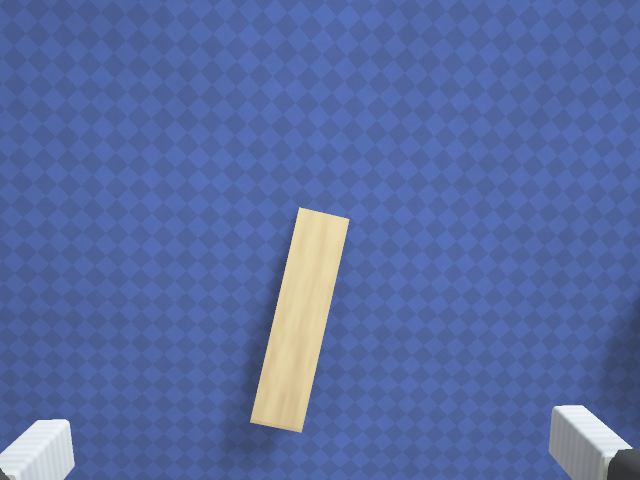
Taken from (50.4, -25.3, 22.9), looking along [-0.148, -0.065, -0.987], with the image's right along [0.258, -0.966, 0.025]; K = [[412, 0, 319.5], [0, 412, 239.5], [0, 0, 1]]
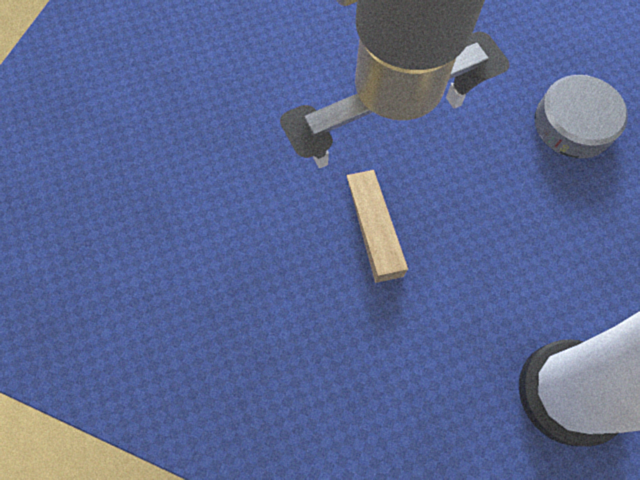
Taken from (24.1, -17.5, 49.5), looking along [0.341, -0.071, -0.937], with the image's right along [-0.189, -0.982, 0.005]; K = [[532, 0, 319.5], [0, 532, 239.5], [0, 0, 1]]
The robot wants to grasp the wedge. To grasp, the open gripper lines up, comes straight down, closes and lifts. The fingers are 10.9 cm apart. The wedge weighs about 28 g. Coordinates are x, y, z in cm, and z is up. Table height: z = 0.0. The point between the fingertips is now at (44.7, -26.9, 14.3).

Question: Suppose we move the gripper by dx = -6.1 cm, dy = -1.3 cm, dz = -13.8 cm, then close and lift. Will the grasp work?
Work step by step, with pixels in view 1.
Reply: Open fingertips: (212, 386) and (398, 381)
Their height above the table: 0.5 cm
Way in: clear.
The fingers overlap it by 1.9 cm from their tips.
Width at the pads: 2.9 cm
Once gripped, the pads press on it about 5° from head-on.
Weight: about 28 g
Center of mass: (294, 341), 2.9 cm horizontally from the middle of where it's gripped
The pads can hold that.
Answer: Yes.

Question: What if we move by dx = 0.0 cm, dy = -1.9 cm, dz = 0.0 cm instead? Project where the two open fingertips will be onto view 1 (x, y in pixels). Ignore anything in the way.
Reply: (158, 461) and (625, 447)

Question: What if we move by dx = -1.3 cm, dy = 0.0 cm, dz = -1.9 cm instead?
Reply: (104, 438) and (495, 427)
